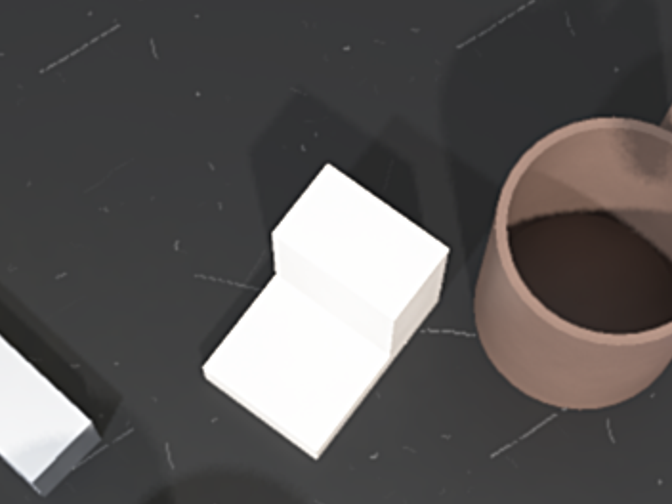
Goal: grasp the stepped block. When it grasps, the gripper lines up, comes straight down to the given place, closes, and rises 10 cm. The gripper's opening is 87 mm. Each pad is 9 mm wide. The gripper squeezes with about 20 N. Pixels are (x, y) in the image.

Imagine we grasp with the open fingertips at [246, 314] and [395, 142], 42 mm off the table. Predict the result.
It's held firmly, and lifts cleanly.
